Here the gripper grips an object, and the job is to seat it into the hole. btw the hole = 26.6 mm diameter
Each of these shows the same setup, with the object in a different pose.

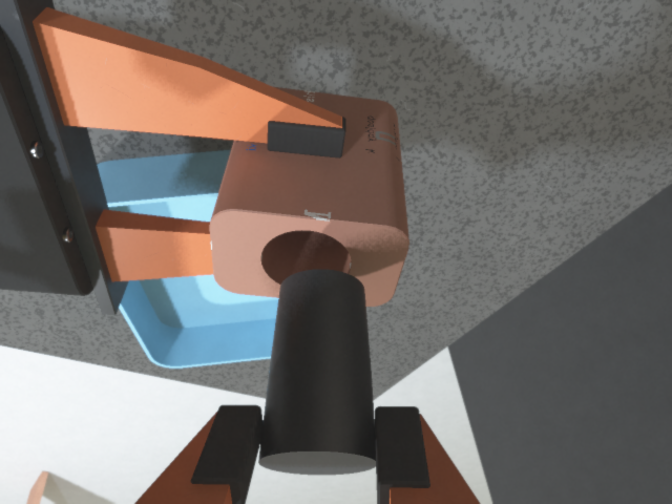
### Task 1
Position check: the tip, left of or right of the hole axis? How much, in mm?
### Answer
Right, 5.3 mm
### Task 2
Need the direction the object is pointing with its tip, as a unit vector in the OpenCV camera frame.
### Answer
[0.01, -0.84, 0.55]
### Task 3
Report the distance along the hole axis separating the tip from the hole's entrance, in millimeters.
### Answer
9.6 mm

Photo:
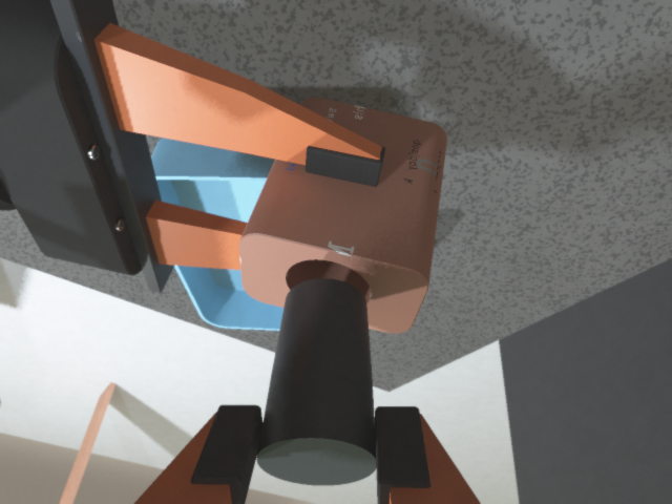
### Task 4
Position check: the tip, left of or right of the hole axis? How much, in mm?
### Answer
Right, 0.8 mm
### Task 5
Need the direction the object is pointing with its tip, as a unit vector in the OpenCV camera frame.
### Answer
[0.03, -0.72, 0.69]
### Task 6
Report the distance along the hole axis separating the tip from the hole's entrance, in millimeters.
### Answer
7.3 mm

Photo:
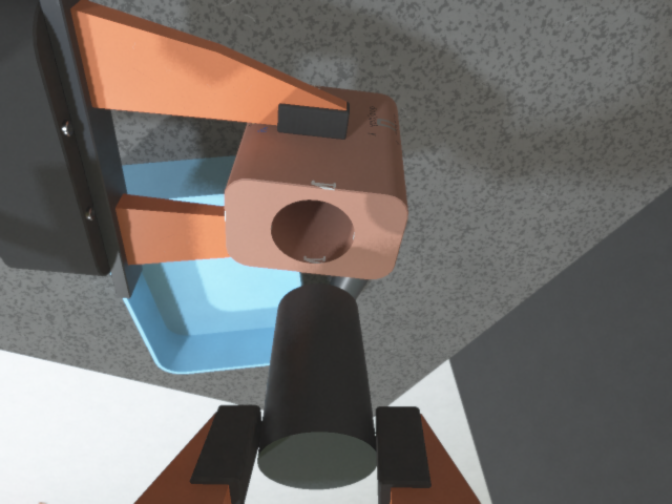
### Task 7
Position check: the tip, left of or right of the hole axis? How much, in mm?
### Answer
Right, 3.9 mm
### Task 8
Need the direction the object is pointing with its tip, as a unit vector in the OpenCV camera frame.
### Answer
[-0.03, -0.66, 0.75]
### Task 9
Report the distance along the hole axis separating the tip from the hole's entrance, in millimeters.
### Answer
23.7 mm

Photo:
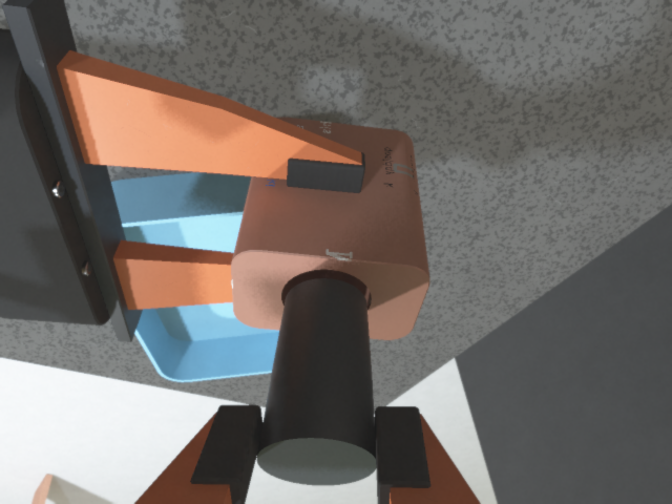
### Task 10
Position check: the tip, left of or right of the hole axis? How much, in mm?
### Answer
0.0 mm
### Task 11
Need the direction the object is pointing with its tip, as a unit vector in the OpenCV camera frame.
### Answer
[0.03, -0.72, 0.69]
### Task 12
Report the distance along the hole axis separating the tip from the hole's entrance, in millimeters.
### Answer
2.1 mm

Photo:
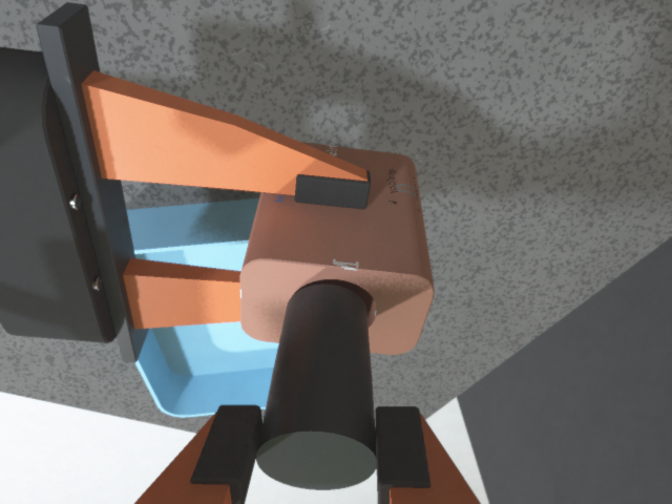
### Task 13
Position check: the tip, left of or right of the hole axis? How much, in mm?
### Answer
Left, 1.7 mm
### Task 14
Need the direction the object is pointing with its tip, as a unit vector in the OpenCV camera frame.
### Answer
[0.04, -0.66, 0.75]
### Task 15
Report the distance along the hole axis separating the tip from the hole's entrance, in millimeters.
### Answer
1.9 mm

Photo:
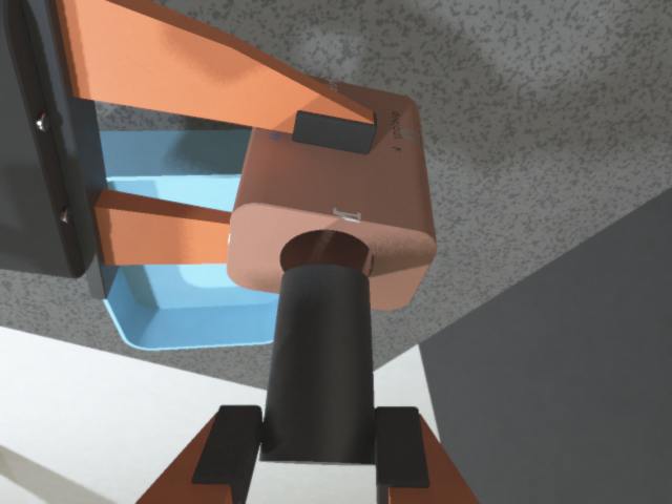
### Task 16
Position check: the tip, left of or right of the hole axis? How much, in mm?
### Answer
Left, 0.1 mm
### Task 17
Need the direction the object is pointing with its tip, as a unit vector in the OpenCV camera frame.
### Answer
[0.03, -0.91, 0.40]
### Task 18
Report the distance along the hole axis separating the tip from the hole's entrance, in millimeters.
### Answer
6.6 mm

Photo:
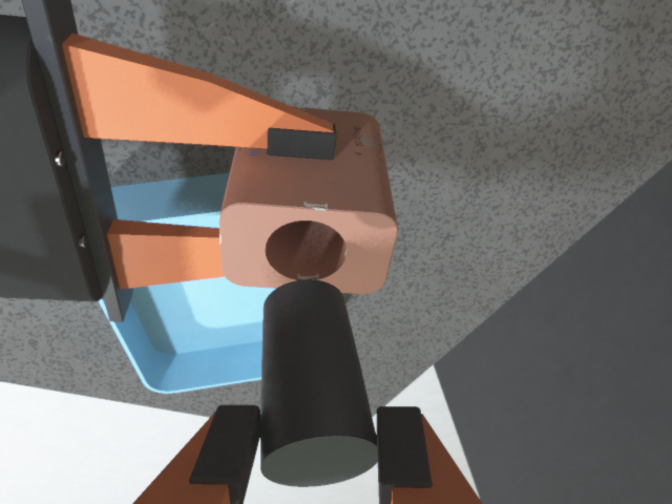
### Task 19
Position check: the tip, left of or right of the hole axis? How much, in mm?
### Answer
0.0 mm
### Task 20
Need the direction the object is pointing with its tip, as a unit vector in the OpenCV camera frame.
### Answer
[-0.13, -0.71, 0.69]
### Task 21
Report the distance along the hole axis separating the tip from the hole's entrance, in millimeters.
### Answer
23.7 mm

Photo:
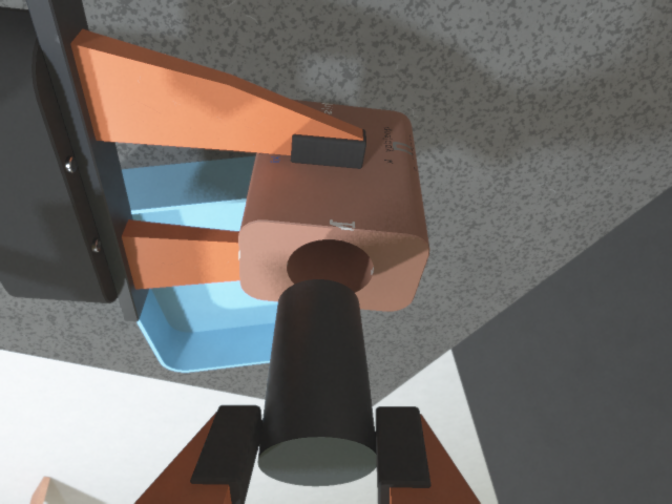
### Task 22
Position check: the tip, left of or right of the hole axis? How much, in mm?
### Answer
Left, 2.9 mm
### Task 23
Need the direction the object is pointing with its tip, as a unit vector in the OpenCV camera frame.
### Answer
[-0.02, -0.71, 0.70]
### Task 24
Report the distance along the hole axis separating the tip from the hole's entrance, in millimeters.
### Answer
12.2 mm
